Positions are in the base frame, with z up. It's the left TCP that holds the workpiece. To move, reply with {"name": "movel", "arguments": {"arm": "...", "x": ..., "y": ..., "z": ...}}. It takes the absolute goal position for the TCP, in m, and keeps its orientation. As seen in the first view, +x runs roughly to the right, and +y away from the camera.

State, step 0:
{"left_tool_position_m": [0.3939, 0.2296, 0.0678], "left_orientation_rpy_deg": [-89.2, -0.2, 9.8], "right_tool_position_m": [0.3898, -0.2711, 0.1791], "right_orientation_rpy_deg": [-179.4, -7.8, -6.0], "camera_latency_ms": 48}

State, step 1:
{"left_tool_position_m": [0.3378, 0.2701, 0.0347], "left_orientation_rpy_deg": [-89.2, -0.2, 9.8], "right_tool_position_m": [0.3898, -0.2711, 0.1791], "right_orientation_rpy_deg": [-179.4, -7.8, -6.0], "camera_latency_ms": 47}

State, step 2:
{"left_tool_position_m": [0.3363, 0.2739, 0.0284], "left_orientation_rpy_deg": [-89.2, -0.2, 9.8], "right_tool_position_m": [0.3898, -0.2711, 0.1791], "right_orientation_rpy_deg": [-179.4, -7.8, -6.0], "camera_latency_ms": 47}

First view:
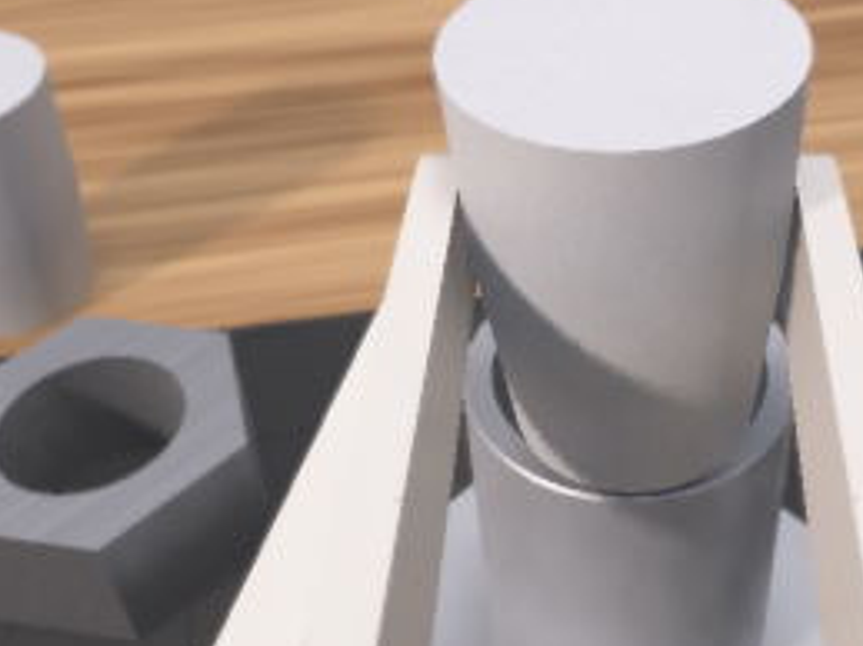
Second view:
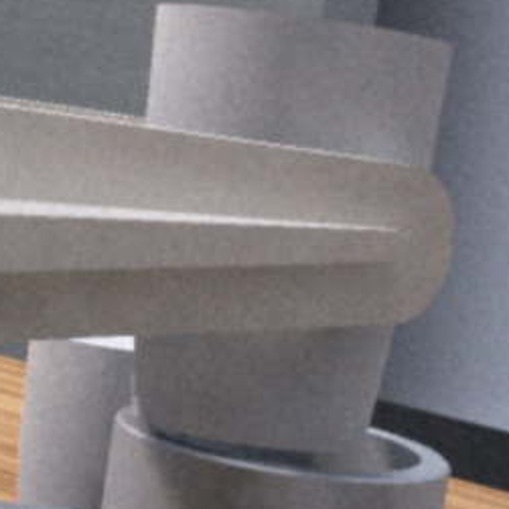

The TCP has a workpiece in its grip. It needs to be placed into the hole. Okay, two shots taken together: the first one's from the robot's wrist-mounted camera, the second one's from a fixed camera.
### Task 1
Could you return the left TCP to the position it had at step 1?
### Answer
{"name": "movel", "arguments": {"arm": "left", "x": 0.3378, "y": 0.2701, "z": 0.0347}}

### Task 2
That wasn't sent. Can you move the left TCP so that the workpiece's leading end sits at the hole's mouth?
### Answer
{"name": "movel", "arguments": {"arm": "left", "x": 0.3349, "y": 0.2797, "z": 0.0272}}
